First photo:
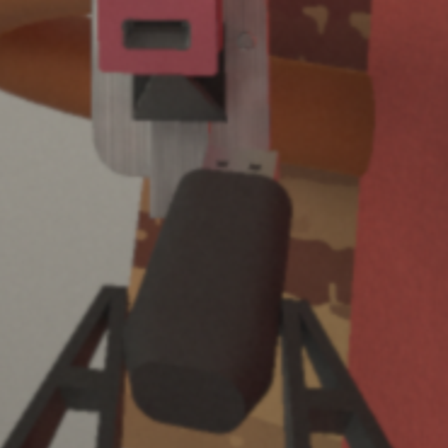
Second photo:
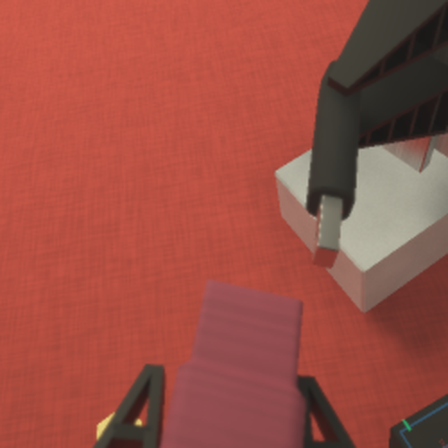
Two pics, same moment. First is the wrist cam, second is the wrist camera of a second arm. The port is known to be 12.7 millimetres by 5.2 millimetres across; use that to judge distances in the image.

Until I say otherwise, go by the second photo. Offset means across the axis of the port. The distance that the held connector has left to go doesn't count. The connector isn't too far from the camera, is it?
Yes, it is.
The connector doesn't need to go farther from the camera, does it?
No, it doesn't.
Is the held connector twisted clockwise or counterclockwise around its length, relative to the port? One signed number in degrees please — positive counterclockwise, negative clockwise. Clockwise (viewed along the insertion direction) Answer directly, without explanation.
+1
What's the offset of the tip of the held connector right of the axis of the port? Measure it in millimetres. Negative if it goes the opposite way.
+13
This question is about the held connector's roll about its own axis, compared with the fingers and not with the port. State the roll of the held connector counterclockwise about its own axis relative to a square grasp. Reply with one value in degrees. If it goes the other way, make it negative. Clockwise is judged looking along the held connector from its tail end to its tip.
+3
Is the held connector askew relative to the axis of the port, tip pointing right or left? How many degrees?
Left, 1°
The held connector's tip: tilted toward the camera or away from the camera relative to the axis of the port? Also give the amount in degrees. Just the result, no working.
Away, 10°
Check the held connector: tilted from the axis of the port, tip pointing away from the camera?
Yes
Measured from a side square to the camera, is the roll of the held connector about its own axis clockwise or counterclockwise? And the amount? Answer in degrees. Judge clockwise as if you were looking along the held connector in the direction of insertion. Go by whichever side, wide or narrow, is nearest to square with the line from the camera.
Counterclockwise, 5°
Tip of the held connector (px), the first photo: (243, 160)
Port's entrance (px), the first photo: (156, 34)
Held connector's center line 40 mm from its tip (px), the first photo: (202, 331)
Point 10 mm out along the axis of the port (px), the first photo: (152, 53)
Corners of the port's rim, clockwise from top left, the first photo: (124, 21), (188, 22), (188, 47), (124, 46)
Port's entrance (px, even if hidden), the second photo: (252, 320)
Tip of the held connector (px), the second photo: (324, 258)
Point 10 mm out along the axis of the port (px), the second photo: (259, 267)
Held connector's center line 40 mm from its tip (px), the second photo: (338, 104)
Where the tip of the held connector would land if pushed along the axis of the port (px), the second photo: (317, 372)
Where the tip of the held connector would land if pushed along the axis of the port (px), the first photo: (238, 99)
